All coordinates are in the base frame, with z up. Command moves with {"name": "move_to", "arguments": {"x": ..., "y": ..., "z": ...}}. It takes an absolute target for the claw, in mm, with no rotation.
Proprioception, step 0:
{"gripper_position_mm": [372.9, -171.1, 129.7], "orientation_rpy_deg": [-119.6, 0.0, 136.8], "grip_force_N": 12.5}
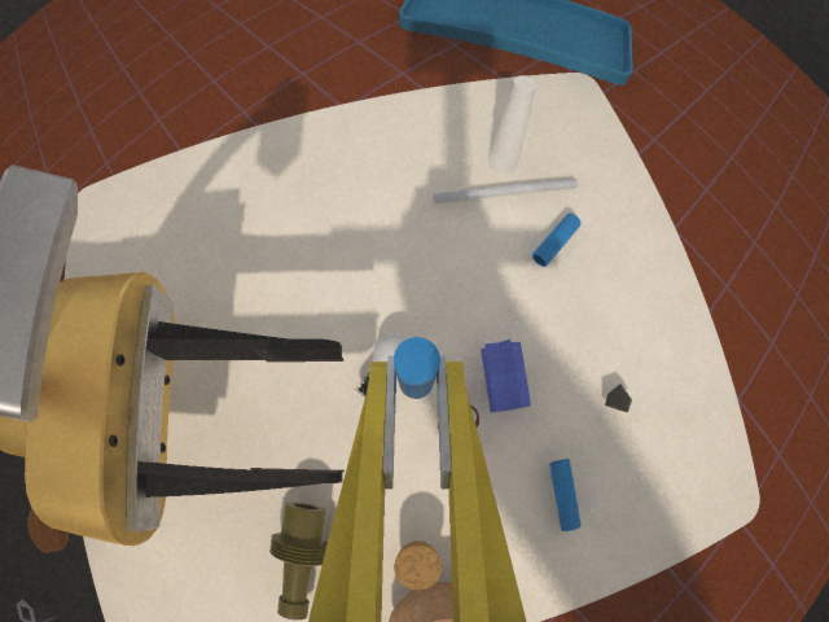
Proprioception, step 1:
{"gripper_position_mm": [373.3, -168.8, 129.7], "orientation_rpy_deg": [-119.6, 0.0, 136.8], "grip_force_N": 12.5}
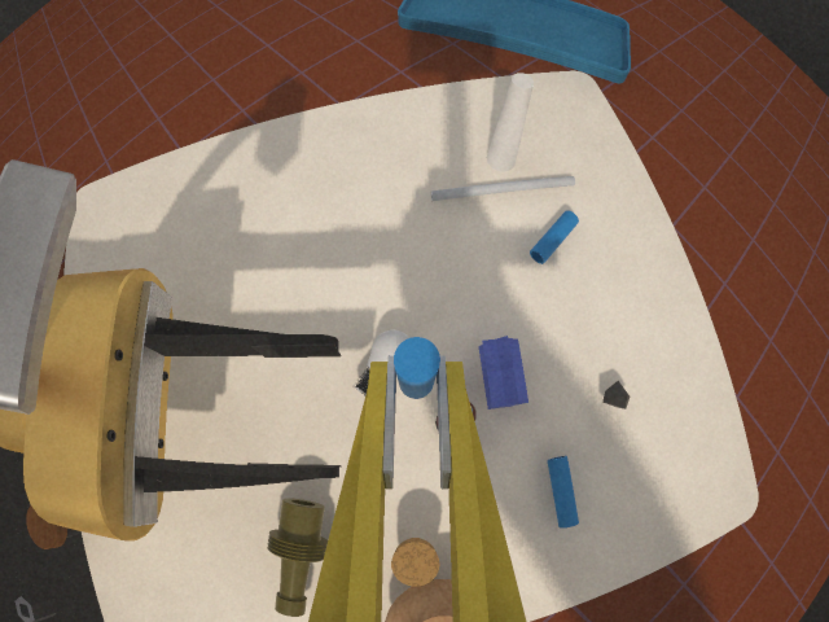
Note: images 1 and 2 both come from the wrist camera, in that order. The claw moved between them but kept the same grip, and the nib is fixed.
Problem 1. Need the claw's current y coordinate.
-168.8 mm
